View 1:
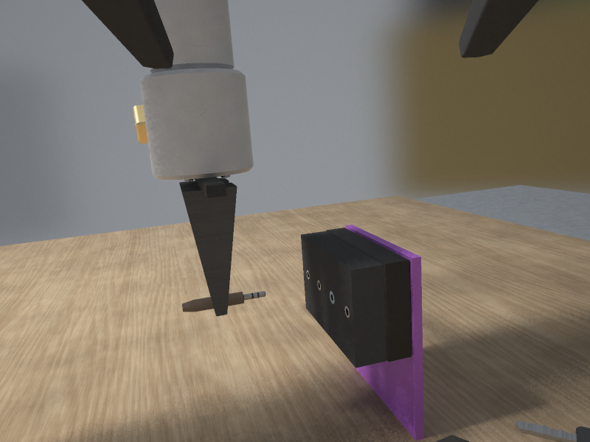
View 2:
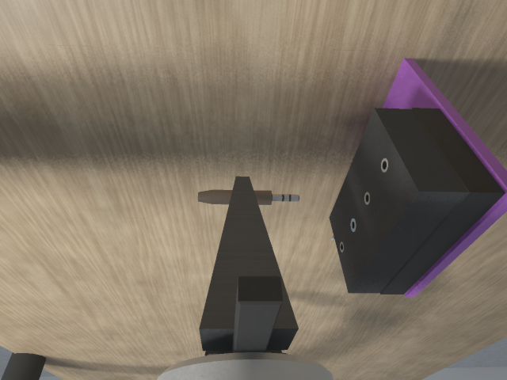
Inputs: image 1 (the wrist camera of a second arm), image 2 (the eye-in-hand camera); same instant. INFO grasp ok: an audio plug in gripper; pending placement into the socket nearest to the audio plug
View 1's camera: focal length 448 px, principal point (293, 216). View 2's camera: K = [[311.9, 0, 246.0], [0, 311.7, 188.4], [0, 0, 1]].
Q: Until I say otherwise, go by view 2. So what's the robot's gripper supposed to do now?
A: It's lined up and straight, so slide it straight in.

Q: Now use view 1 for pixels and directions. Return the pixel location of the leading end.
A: (265, 293)

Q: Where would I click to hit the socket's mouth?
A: (319, 285)

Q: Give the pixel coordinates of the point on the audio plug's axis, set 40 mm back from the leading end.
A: (199, 304)

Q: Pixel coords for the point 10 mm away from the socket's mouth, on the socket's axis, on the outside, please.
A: (304, 287)

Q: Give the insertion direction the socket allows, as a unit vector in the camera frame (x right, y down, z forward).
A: [0.96, -0.12, 0.26]

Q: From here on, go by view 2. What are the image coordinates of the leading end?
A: (298, 198)

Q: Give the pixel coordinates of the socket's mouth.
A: (367, 198)

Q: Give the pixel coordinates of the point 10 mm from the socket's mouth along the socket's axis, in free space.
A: (347, 198)

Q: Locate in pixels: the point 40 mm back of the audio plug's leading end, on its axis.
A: (218, 197)

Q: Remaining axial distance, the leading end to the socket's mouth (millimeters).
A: 35.1 mm

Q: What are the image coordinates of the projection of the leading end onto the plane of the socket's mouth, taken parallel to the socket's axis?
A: (367, 199)

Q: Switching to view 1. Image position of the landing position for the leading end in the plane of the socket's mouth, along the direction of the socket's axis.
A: (319, 284)
